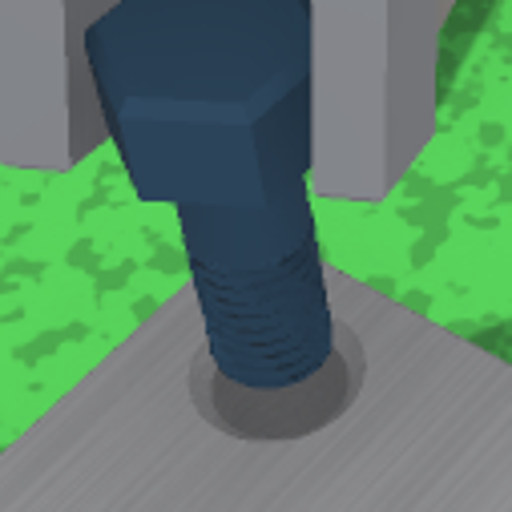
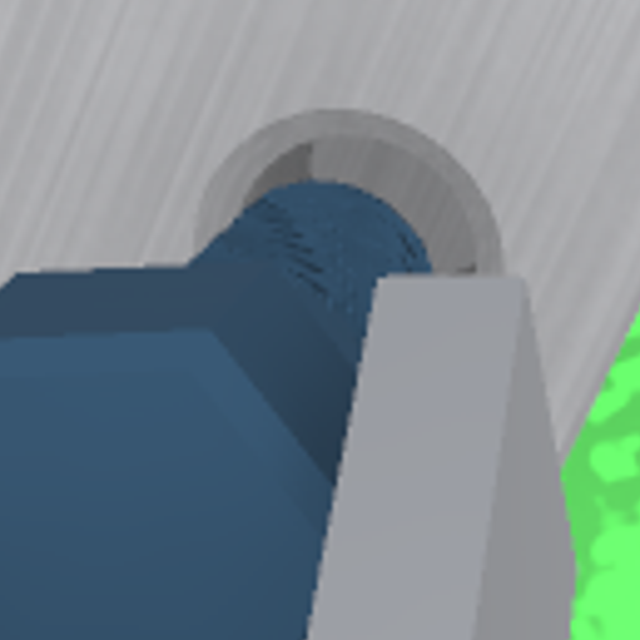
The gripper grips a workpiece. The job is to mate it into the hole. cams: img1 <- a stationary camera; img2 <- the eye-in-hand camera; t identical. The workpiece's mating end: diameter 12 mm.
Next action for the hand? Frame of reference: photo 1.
It's lined up and straight, so push it straight in.
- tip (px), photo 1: (273, 344)
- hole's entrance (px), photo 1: (277, 371)
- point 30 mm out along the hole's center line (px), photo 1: (228, 155)
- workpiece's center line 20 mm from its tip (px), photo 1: (242, 200)
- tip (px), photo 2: (328, 282)
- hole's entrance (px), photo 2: (349, 261)
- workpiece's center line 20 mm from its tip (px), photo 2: (233, 402)
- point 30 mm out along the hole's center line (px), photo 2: (208, 442)
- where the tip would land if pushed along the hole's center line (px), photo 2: (345, 261)
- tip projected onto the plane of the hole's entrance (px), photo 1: (279, 371)
